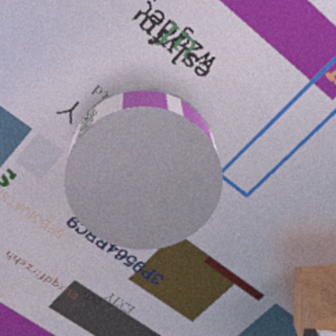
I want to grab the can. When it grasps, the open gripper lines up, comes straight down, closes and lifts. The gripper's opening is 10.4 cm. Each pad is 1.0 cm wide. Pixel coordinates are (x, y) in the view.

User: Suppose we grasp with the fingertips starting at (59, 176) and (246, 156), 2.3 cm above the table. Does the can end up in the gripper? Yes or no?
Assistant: Yes
